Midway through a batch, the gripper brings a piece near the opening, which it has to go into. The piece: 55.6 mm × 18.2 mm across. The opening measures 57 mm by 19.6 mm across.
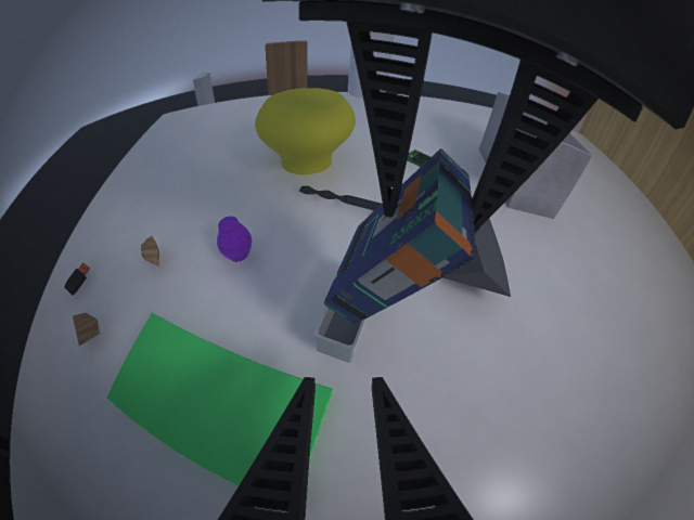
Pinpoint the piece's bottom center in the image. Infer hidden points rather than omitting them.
[357, 269]
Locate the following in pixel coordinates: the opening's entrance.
[352, 296]
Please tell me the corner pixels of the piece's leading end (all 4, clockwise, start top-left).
[358, 224], [383, 243], [356, 325], [322, 304]
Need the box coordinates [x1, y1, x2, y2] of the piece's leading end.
[322, 224, 383, 325]
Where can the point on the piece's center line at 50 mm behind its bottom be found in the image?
[430, 212]
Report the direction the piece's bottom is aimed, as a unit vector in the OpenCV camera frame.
[-0.54, 0.45, 0.71]
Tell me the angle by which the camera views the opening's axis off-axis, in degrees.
31 degrees
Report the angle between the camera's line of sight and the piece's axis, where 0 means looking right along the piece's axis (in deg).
44 degrees
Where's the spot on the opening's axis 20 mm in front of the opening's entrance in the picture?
[355, 276]
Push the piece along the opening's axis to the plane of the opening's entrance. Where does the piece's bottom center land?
[354, 295]
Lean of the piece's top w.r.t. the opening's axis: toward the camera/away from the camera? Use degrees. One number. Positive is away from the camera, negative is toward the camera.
-2
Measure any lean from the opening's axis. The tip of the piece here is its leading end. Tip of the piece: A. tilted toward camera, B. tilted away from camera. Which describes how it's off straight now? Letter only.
B
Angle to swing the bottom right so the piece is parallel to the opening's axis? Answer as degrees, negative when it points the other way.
+30
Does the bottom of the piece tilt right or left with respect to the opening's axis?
left
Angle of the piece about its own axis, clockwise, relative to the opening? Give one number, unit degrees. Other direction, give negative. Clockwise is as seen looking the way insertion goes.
-1
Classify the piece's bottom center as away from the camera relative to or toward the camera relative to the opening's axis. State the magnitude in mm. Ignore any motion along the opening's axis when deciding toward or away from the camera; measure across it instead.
away, 0.9 mm
